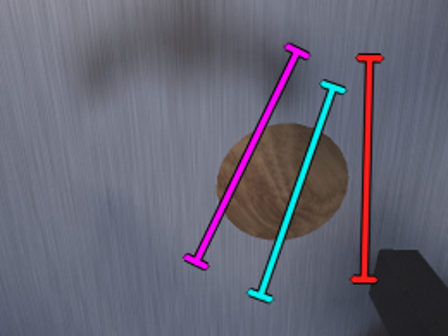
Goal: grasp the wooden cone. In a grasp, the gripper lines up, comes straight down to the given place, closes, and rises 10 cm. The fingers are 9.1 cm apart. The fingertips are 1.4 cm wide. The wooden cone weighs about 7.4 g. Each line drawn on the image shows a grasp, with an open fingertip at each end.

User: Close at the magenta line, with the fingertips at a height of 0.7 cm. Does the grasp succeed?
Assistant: No
